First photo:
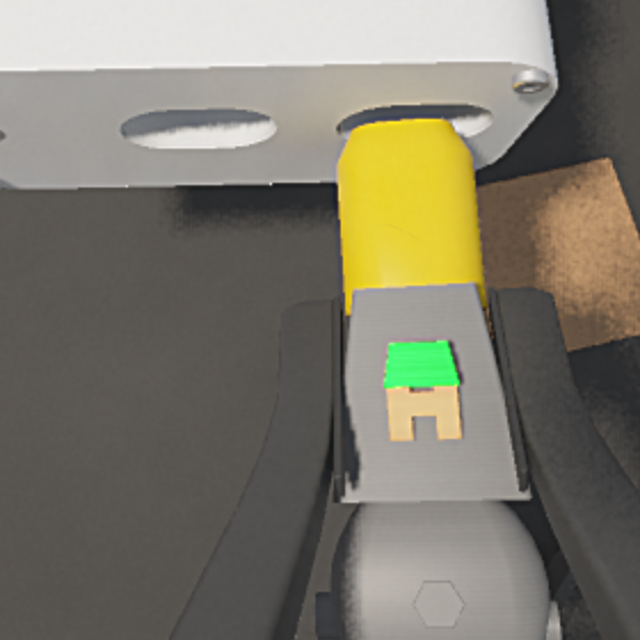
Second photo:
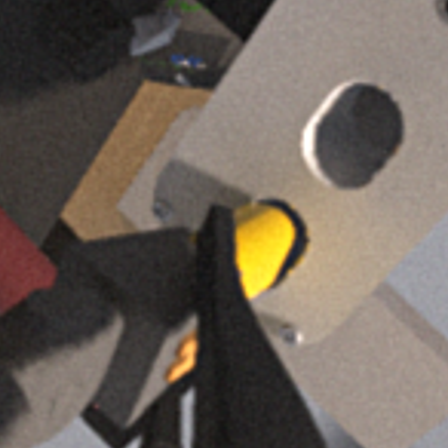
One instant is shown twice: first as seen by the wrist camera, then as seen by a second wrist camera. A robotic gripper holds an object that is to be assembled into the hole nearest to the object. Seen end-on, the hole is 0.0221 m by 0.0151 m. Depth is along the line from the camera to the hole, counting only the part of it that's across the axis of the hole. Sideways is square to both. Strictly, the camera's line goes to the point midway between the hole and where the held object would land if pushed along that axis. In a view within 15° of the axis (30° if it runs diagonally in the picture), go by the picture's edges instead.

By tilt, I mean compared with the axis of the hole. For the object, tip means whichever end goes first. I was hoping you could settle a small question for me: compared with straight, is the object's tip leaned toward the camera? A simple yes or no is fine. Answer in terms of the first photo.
Yes
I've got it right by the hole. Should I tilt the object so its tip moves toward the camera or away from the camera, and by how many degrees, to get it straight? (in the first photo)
Tip away from the camera, 5°
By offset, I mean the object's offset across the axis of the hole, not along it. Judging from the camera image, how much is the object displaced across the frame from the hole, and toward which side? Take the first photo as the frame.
2.0 mm toward the left
